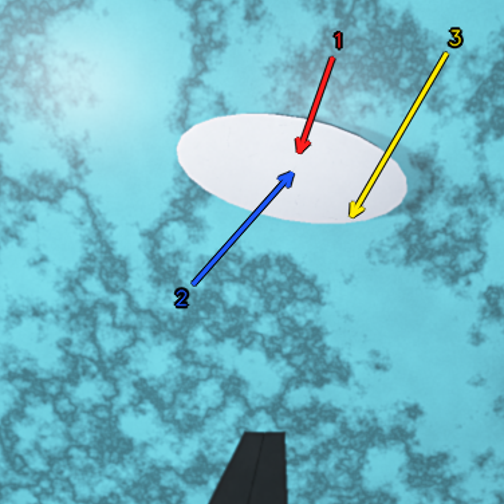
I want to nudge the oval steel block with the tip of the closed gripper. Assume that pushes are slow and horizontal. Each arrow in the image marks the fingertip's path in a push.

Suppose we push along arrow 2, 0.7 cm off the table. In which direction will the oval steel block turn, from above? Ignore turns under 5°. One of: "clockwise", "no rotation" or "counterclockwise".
no rotation
